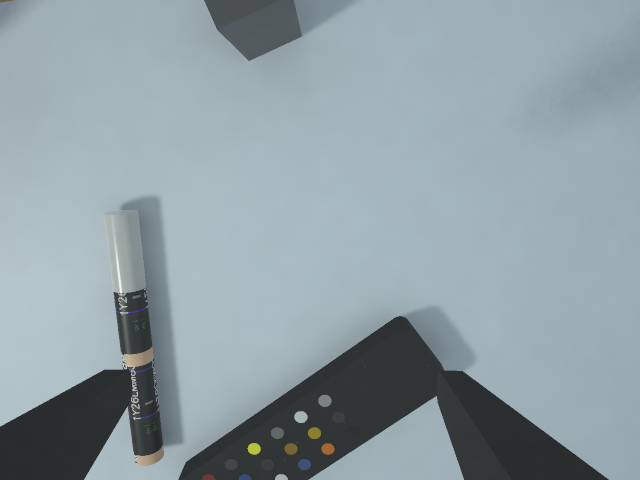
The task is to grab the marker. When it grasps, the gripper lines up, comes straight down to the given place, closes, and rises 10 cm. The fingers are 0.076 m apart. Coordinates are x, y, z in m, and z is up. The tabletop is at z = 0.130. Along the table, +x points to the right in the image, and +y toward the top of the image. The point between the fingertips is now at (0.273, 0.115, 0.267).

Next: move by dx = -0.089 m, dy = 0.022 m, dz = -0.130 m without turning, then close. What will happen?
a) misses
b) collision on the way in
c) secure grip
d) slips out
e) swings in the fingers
c

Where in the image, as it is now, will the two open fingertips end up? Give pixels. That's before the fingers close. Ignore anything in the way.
(55, 211) and (204, 212)

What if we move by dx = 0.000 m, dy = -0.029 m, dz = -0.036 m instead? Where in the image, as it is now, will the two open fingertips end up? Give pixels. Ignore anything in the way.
(181, 407) and (407, 408)
